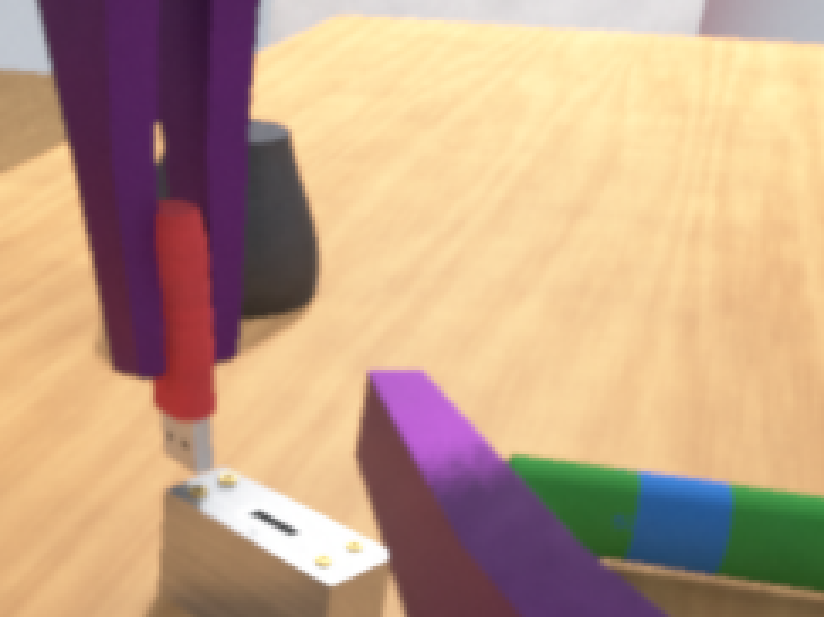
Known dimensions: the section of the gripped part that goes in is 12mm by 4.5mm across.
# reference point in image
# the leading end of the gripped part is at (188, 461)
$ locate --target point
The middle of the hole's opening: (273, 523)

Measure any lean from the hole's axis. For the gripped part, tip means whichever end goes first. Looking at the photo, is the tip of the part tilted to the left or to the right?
To the right.
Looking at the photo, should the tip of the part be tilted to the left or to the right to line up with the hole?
To the left.
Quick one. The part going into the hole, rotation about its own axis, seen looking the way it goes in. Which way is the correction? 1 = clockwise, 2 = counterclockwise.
2
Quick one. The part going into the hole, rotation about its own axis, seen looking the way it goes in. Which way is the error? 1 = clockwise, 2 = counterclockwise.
1
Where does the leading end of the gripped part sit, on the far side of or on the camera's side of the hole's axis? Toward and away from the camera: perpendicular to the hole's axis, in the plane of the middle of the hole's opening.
Far side
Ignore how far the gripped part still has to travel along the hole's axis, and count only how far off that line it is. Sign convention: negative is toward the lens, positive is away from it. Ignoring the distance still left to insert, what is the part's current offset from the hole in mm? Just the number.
16.1
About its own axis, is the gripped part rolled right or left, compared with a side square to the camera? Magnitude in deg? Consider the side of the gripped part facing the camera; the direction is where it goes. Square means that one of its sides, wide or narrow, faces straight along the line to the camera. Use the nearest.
32 deg right
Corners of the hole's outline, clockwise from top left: (241, 514), (259, 506), (306, 532), (289, 540)
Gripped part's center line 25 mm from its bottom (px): (180, 348)
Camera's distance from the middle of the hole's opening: 24.9 cm
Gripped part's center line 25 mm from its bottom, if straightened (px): (196, 347)
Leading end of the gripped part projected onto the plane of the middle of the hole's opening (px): (187, 476)
